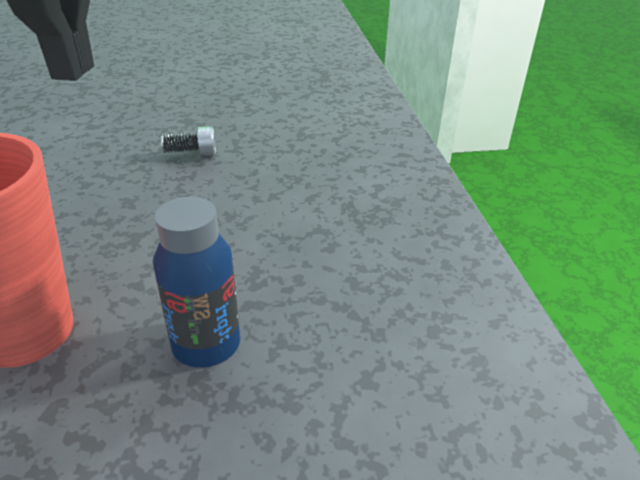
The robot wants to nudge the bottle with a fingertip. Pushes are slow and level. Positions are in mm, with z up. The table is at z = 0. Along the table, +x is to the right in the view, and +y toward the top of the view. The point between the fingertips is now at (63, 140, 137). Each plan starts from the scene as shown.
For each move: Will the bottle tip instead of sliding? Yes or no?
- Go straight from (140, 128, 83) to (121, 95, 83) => Yes
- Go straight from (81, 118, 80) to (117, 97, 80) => Yes
